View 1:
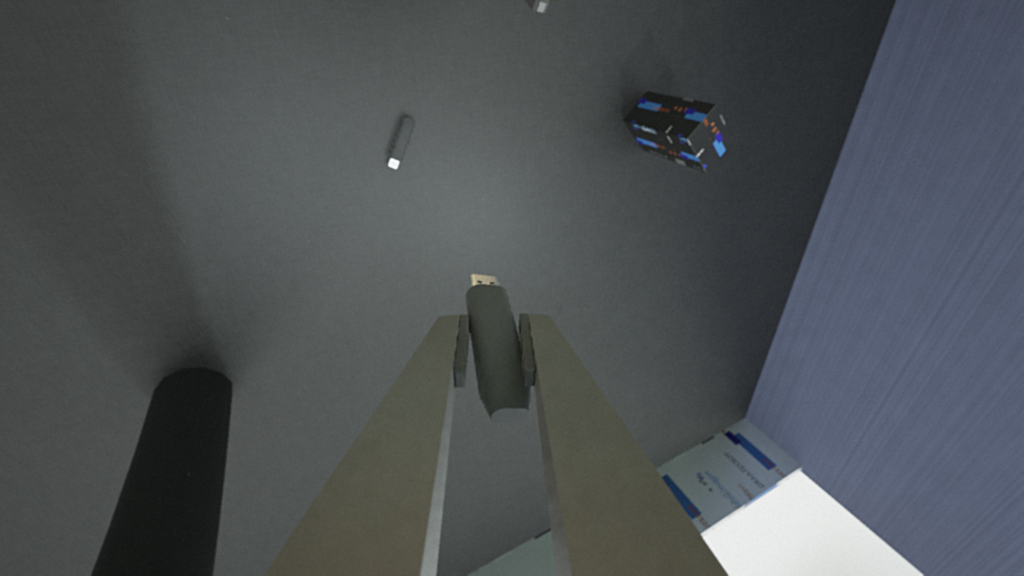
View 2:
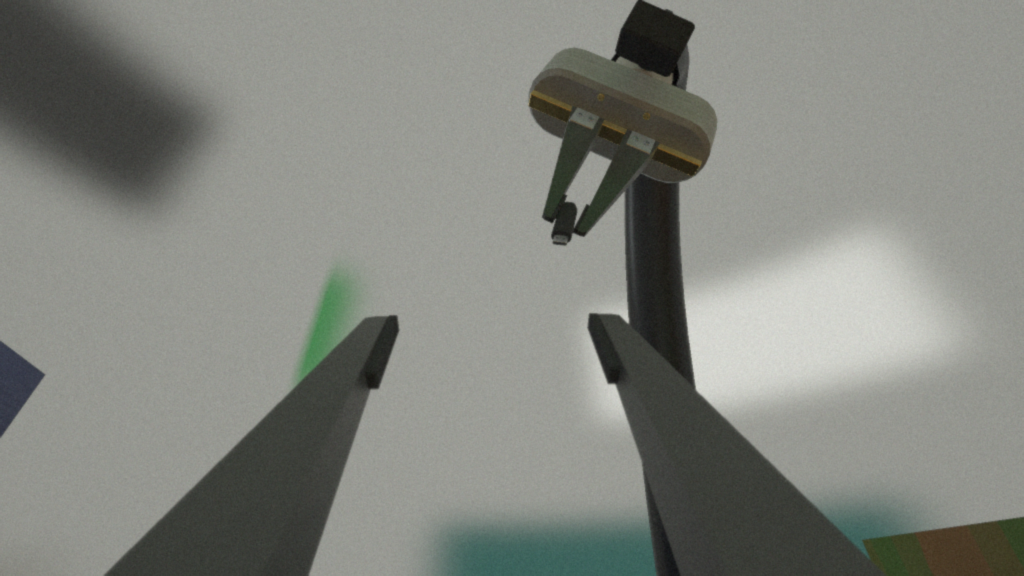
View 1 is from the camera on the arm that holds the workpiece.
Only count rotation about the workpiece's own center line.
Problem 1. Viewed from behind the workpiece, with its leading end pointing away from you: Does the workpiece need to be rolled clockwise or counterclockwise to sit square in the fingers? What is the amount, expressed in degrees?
Counterclockwise, 15.7°
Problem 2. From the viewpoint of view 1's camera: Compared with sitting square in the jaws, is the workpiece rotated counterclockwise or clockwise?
Clockwise
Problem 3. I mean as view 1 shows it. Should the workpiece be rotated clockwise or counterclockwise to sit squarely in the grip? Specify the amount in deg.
Counterclockwise, 15.7°
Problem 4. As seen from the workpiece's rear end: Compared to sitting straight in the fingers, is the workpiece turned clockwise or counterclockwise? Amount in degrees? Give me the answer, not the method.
Clockwise, 15.7°
